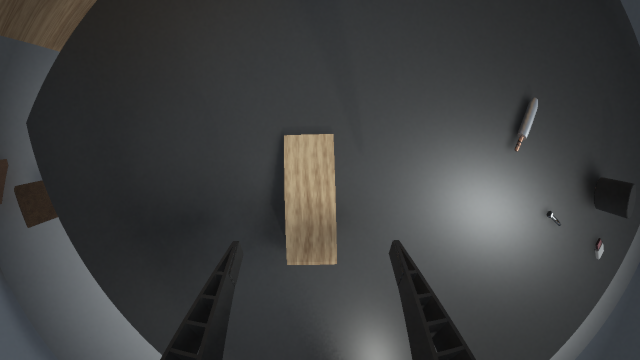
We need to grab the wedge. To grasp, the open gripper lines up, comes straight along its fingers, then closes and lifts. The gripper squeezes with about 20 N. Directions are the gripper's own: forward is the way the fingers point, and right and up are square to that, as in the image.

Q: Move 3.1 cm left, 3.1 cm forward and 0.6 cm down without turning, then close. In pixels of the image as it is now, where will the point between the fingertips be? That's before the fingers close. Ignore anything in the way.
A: (267, 217)

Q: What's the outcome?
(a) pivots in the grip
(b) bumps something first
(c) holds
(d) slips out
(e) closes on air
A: b

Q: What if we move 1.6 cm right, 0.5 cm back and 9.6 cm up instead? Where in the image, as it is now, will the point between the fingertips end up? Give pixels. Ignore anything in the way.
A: (366, 47)

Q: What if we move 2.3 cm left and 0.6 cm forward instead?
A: (273, 240)
